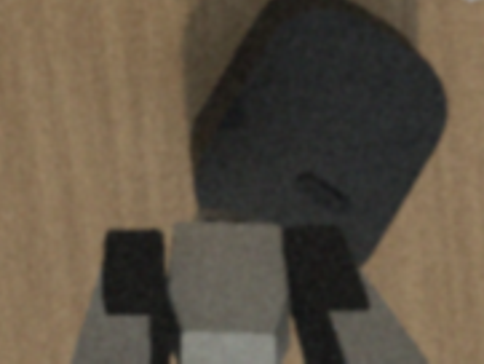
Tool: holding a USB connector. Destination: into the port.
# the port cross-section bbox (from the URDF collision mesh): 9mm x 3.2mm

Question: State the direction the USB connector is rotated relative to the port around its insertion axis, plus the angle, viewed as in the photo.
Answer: counterclockwise, 32°
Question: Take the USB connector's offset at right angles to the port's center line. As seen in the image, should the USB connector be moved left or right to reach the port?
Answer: Right
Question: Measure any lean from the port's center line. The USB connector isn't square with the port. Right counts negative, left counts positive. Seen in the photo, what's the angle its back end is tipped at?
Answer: 4°
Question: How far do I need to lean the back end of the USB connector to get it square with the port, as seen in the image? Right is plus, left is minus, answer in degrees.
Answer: 4°
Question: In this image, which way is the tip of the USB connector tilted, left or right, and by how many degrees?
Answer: Right, 4 degrees
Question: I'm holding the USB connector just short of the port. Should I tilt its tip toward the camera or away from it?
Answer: Toward the camera.
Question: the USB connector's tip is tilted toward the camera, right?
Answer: no
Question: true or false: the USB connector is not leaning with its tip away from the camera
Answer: false
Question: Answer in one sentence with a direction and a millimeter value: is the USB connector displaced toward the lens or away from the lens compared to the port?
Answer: It is displaced 5 mm toward the lens.
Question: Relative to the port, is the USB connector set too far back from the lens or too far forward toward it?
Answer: Too far forward toward the lens, 5 mm.
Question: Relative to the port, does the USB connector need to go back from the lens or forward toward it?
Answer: Back from the lens, 5 mm.
